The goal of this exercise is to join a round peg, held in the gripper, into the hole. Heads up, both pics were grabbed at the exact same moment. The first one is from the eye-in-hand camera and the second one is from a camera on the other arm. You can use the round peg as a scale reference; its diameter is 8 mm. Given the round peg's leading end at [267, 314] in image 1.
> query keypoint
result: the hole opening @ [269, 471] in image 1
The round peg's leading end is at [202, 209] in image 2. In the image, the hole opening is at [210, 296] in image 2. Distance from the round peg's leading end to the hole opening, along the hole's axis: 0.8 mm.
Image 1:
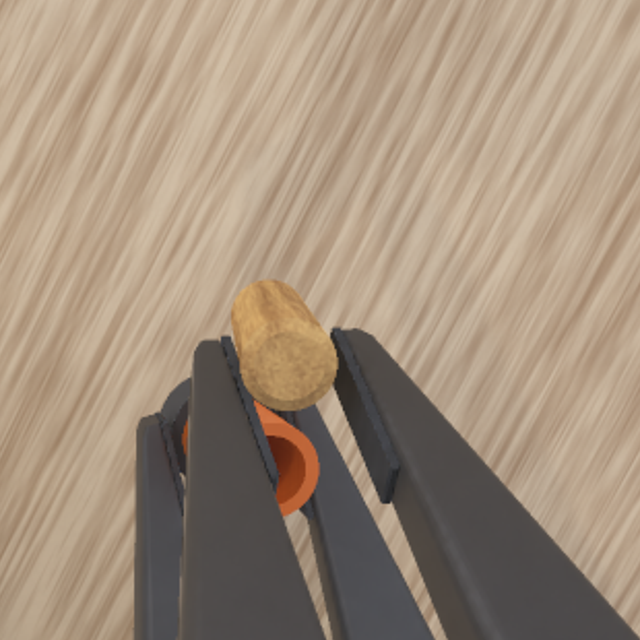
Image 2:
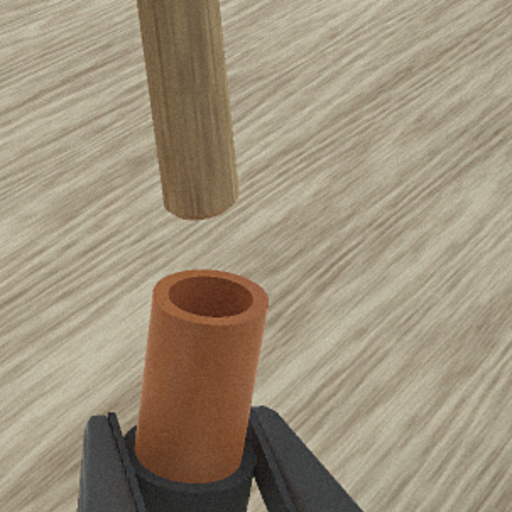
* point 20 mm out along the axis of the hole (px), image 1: [323, 515]
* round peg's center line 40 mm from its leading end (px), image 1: [285, 356]
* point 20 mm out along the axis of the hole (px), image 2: [238, 102]
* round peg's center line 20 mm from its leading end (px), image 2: [180, 27]
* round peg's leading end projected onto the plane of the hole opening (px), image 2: [201, 215]
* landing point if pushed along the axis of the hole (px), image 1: [265, 313]
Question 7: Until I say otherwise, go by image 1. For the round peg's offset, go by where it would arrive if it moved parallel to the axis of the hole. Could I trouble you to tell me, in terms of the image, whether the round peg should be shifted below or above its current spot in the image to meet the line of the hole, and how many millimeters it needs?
Below, 18 mm
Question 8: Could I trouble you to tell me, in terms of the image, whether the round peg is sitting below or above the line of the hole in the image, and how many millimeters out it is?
Above, 18 mm
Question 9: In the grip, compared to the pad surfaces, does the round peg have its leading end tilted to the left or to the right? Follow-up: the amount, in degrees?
right, 13°
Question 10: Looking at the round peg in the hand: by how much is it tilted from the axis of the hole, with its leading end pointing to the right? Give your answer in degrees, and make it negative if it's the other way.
+13
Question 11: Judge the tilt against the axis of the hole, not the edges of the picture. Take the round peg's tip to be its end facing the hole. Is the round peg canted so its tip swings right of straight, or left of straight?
Right
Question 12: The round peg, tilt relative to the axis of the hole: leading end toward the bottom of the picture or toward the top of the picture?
down
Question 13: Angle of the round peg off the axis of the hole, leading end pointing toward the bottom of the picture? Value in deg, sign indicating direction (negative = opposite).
+2
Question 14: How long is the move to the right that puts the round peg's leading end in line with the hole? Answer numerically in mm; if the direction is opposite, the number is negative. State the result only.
+1
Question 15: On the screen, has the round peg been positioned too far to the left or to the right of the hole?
It has been positioned too far to the left.
